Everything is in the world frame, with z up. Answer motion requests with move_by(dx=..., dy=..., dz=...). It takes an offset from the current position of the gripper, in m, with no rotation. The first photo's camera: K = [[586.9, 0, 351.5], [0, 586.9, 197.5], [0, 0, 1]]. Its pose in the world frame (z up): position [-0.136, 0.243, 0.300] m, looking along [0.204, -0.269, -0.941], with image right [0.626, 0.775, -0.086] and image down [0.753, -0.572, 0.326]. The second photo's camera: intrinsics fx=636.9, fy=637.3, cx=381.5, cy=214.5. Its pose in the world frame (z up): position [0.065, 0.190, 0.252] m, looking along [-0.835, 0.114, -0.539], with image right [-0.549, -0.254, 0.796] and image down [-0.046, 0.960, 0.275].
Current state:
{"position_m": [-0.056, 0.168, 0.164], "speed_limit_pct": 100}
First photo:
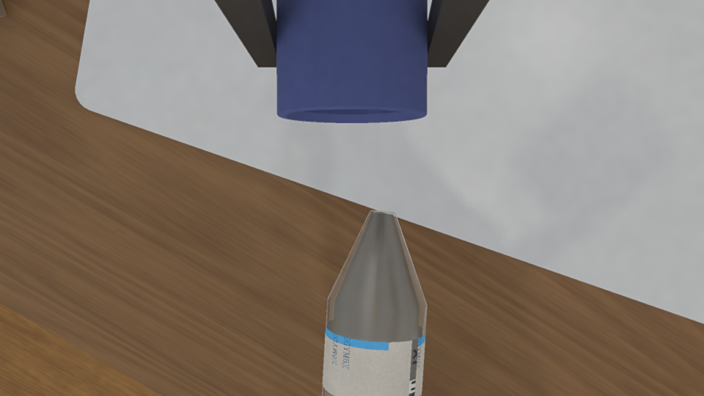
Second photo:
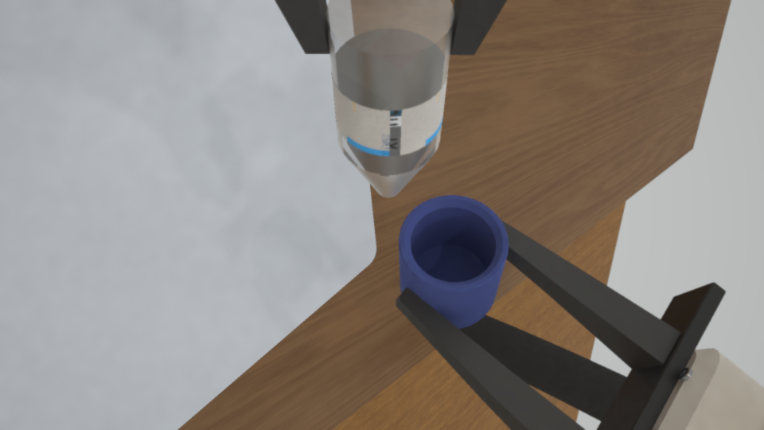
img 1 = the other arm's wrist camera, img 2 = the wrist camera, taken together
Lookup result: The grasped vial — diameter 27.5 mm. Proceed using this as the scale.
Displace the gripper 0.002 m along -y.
move_by(dx=0.000, dy=-0.002, dz=0.000)
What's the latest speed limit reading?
100%
